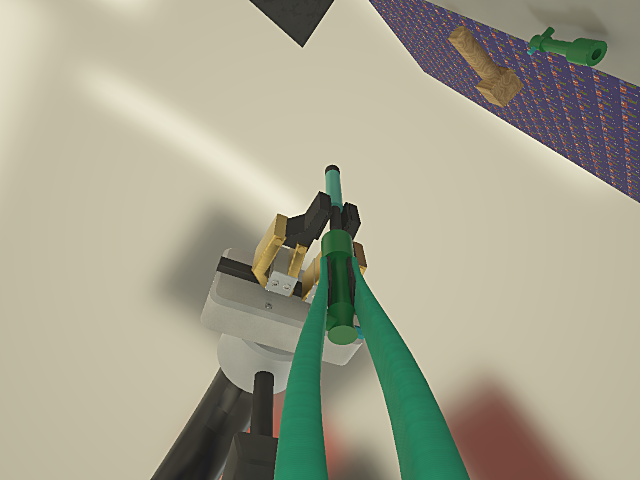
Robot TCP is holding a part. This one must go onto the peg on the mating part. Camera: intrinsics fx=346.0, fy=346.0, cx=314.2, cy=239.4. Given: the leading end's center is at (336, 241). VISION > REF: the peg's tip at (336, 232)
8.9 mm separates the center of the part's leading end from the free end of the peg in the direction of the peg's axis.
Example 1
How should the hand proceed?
It's lined up and straight, so guide it straight on.

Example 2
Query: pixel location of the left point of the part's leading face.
(321, 242)

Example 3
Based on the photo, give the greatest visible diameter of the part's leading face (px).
31 px

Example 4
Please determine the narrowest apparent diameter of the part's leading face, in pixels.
25 px

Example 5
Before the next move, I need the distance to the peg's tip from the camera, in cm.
19.8 cm

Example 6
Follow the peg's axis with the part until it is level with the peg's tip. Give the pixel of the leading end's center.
(336, 232)

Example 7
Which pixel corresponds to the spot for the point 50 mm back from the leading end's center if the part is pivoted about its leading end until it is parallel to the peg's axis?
(341, 310)

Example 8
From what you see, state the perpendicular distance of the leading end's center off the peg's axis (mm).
0.0 mm
